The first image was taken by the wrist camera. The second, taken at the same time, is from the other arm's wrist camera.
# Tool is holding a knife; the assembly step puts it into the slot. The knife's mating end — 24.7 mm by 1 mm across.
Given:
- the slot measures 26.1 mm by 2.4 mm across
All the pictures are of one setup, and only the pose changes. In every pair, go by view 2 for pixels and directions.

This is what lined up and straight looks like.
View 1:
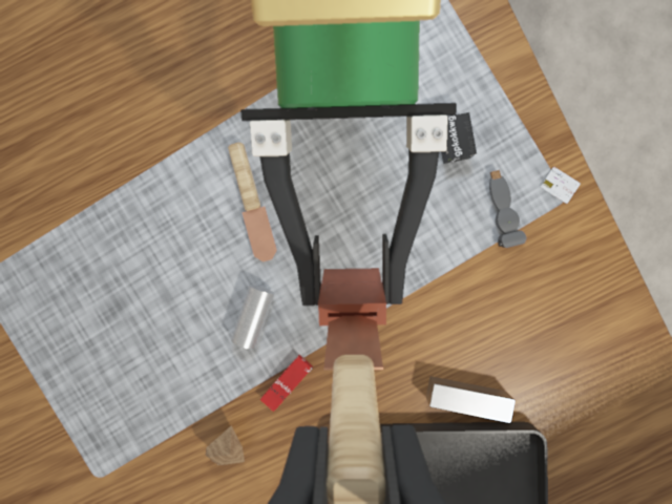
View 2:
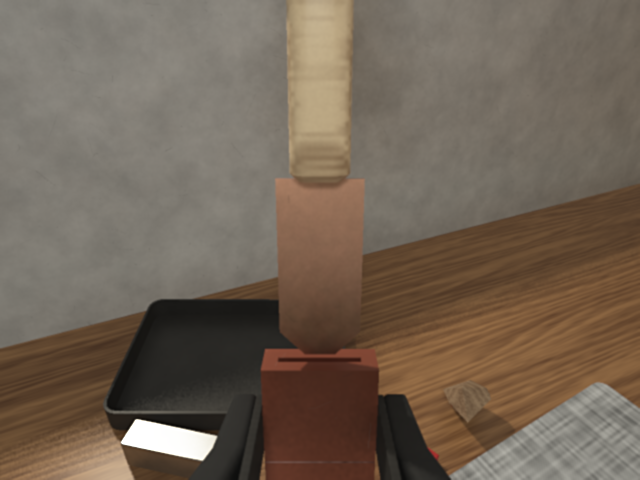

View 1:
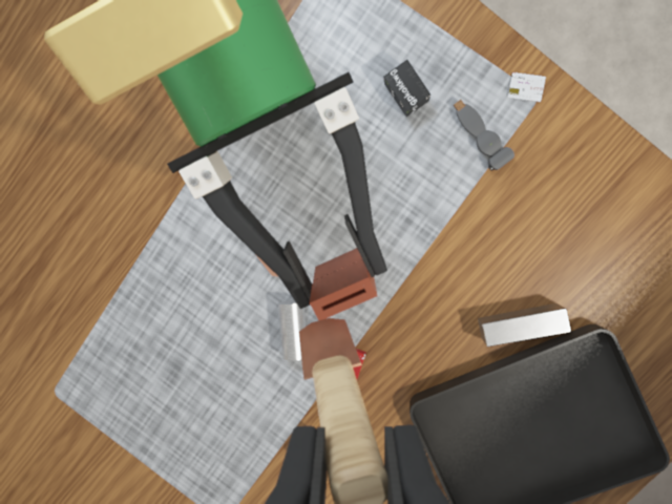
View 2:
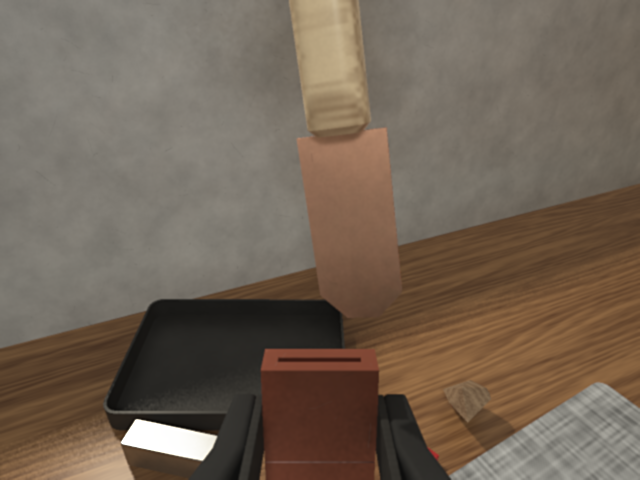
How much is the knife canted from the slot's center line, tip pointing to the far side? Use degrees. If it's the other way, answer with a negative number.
0
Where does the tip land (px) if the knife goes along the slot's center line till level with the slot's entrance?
(362, 359)

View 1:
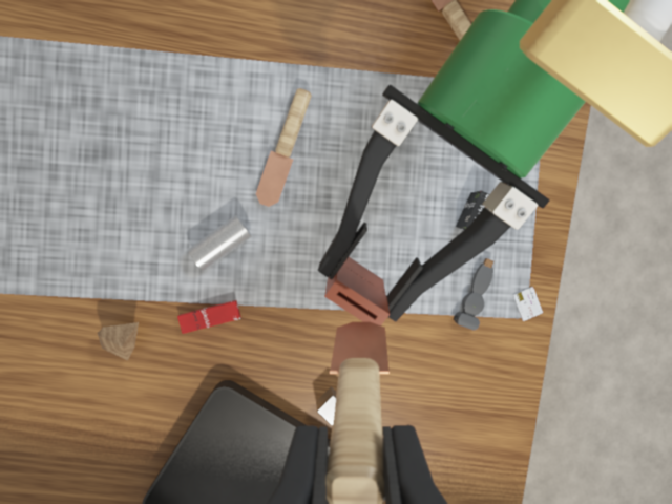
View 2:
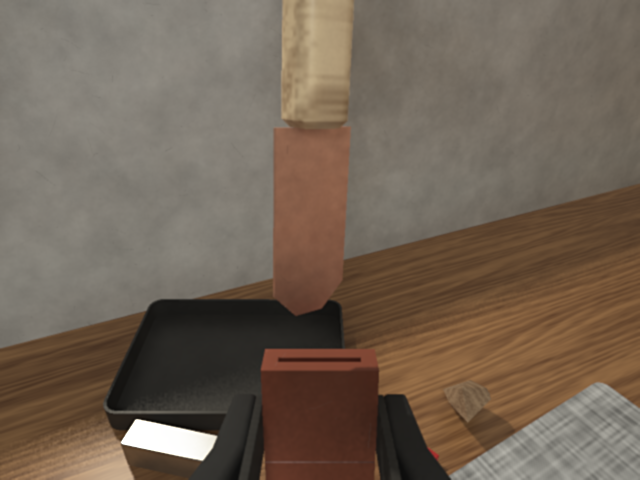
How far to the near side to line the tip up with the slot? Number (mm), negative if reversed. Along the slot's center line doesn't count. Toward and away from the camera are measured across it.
1.5
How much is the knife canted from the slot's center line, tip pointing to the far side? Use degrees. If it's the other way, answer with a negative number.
0
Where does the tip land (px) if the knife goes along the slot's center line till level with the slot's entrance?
(308, 357)
